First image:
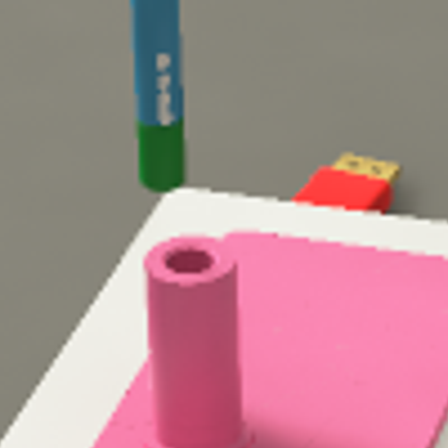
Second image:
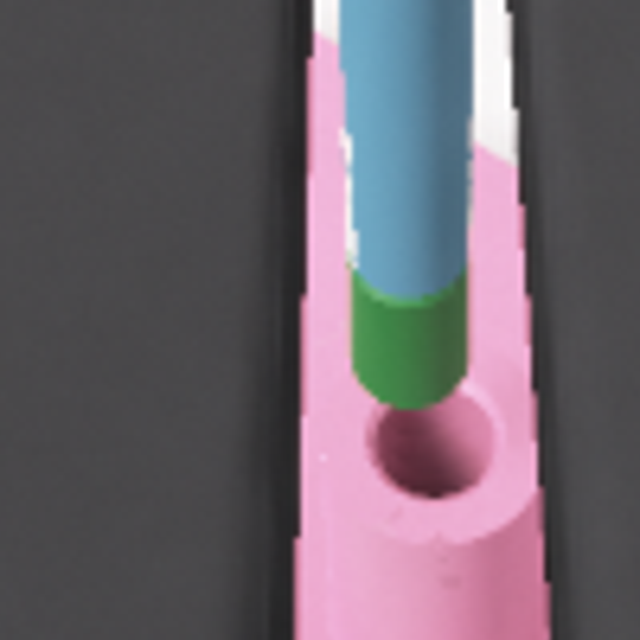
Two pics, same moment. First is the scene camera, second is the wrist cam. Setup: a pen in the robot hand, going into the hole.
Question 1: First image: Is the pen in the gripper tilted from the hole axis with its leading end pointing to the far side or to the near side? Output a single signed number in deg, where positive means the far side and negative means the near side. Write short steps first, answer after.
Leading end at (163, 184)
30 mm back along its center line: (155, 10)
If it were straight, that would be at (154, 10)
The difference has a component of 0.4 px to the near side
At about 3.1 px/mm, that's 0.4 / 3.1 = 0.1 mm
Its back end leans asin(0.1 / 30) = 0° that way
Final answer: 0
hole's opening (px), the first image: (190, 259)
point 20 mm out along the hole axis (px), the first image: (184, 147)
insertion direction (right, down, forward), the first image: [-0.01, 0.88, 0.48]
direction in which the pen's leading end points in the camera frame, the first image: [-0.02, 0.87, 0.49]
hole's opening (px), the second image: (435, 436)
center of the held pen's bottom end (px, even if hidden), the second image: (410, 363)
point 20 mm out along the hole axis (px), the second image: (432, 250)
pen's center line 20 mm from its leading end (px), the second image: (408, 160)
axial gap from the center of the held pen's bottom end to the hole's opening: 13.4 mm
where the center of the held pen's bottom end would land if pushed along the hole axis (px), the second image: (413, 485)
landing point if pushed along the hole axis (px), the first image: (167, 259)
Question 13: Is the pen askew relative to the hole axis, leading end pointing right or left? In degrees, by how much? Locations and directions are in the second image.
0°
